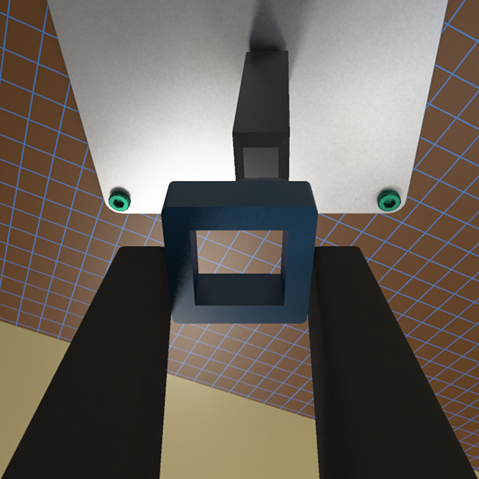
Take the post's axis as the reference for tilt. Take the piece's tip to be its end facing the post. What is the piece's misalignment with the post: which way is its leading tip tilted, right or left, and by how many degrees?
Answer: Left, 4 degrees
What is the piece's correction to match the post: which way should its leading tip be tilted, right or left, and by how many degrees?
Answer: Right, 4 degrees
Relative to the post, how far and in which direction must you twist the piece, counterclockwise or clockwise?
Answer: Twist it 3° counterclockwise.
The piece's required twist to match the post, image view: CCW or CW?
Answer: CCW
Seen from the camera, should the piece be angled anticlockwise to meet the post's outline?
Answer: Yes
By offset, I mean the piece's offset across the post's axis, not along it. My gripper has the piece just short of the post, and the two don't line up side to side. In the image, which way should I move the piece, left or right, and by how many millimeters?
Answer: Right, 2 mm
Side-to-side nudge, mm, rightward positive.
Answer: 2 mm
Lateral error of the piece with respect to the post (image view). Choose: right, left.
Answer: Left
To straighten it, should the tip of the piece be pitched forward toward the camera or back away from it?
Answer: The tip should be pitched forward toward the camera.
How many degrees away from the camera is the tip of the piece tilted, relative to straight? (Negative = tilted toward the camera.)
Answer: 7°
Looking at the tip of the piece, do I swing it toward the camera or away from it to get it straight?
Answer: Toward
